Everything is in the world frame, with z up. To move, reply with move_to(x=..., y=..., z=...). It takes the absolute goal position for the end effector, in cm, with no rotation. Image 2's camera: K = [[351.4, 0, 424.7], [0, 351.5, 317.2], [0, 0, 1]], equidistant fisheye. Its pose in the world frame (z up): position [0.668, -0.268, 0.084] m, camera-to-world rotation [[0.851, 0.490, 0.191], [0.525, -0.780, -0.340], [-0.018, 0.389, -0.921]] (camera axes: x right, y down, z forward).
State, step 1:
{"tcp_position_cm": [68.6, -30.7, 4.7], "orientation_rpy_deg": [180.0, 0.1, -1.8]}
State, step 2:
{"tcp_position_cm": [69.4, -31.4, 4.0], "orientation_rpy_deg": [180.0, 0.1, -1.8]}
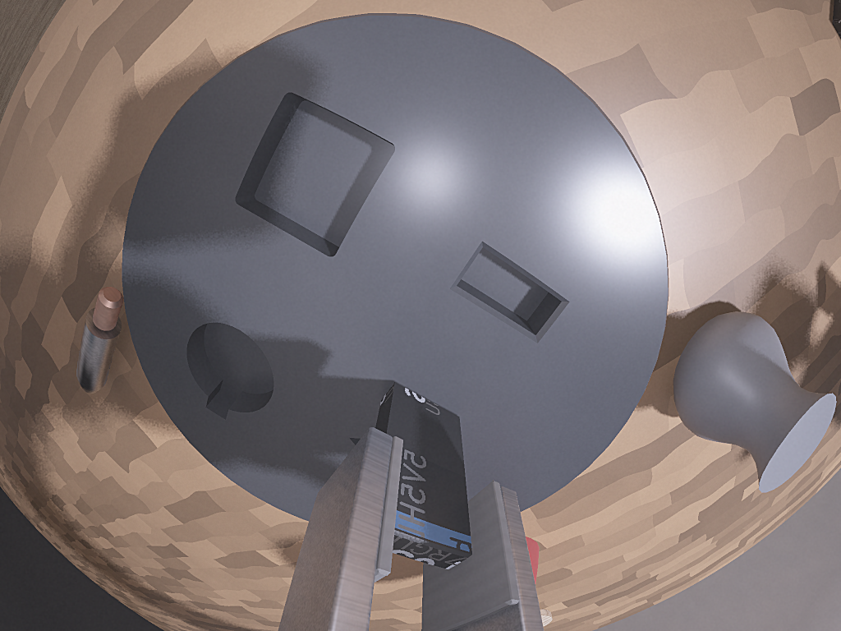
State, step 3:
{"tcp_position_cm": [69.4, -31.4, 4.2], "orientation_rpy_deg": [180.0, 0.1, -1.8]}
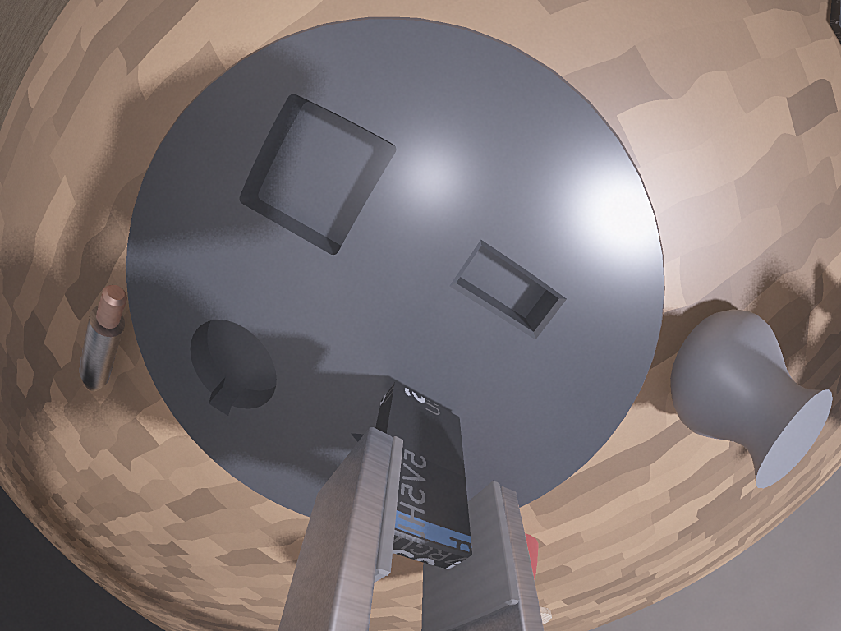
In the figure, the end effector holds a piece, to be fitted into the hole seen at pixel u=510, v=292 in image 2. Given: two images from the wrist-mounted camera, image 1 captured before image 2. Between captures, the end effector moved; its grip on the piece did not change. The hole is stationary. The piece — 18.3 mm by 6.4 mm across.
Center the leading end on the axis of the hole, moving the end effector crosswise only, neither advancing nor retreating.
move_to(x=69.5, y=-28.0, z=4.2)
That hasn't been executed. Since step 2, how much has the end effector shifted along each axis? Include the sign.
[0.0, 0.0, 0.2]
